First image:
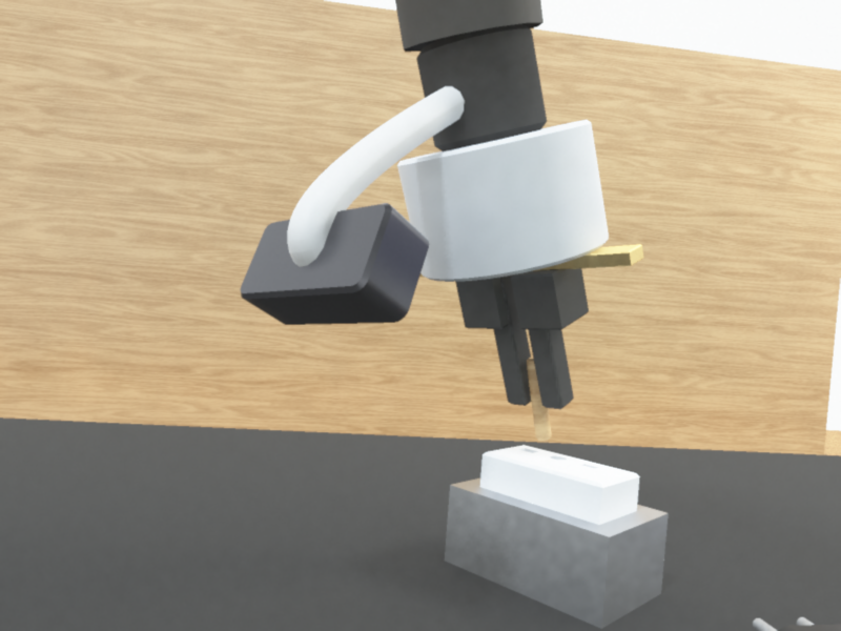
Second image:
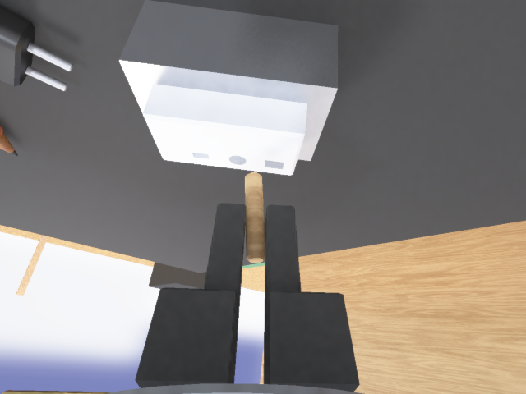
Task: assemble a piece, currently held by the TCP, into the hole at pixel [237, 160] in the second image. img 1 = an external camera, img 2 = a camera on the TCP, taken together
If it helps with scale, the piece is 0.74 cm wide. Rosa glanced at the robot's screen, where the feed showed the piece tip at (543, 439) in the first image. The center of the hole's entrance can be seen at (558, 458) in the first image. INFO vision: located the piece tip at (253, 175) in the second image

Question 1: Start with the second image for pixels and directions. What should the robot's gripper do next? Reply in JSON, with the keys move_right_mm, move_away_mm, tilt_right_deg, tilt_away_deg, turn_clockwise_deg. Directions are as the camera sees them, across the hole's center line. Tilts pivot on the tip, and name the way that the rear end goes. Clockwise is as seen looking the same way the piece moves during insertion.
{"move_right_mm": -7.9, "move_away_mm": 1.5, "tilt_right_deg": -8, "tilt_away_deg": 9, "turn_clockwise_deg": 0}
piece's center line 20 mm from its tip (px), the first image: (538, 397)
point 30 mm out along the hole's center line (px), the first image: (563, 394)
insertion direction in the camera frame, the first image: [-0.08, 1.00, 0.03]
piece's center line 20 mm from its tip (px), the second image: (254, 215)
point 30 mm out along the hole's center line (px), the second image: (227, 222)
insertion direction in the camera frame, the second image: [0.10, -0.90, 0.43]
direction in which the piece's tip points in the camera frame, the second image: [-0.05, -0.84, 0.54]
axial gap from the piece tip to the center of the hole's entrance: 7.4 mm
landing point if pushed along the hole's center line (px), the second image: (255, 161)
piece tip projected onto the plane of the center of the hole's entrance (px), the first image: (542, 454)
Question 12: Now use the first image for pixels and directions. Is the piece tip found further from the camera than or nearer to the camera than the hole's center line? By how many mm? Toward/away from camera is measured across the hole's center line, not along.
3.6 mm further
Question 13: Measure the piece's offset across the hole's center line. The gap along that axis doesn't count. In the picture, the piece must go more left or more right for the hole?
More right
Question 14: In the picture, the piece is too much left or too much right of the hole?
Too much left
